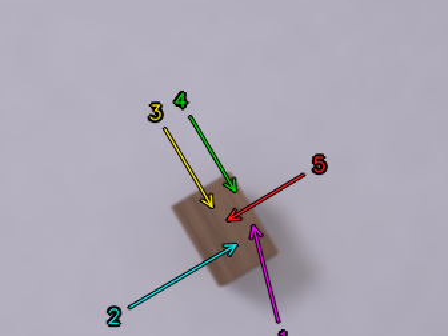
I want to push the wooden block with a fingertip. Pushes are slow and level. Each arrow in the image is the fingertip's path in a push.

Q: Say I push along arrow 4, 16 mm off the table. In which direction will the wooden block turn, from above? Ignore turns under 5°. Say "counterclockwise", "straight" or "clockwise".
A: clockwise
